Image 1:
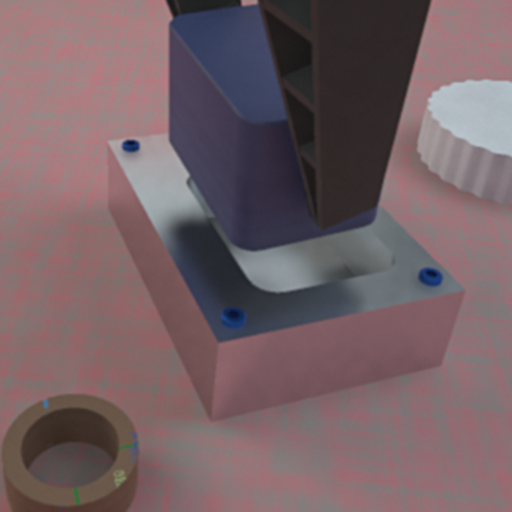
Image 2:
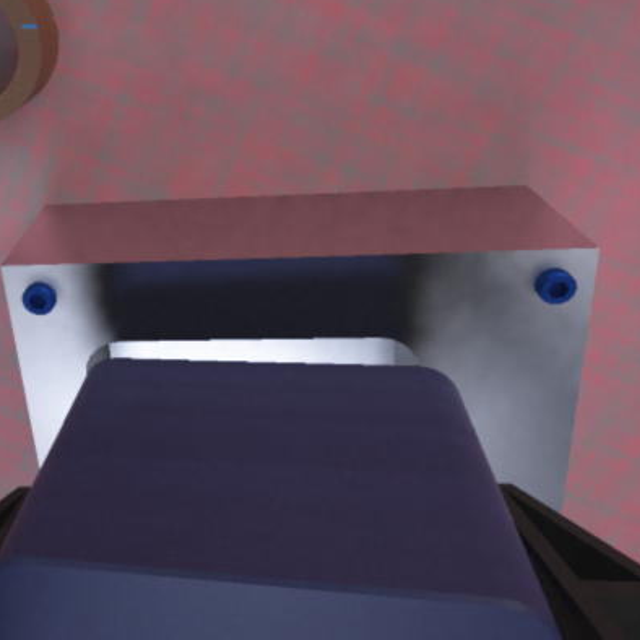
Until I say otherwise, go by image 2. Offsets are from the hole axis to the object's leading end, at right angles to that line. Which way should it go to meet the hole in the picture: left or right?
Left
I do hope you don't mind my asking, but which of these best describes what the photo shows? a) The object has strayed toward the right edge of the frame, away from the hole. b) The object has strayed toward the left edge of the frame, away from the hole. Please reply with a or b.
a
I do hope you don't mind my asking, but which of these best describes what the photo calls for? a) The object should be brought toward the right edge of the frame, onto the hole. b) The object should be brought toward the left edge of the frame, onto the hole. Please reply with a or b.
b
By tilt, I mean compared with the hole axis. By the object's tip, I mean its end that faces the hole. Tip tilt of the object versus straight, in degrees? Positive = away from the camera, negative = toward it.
+3.3°
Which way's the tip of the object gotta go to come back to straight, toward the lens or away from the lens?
Toward
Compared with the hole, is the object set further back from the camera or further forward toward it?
Further forward
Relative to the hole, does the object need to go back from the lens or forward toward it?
Back from the lens, 5 mm.
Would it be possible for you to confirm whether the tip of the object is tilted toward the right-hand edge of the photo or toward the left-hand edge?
It is tilted toward the right-hand edge.
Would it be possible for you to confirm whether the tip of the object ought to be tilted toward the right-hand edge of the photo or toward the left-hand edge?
It ought to be tilted toward the left-hand edge.
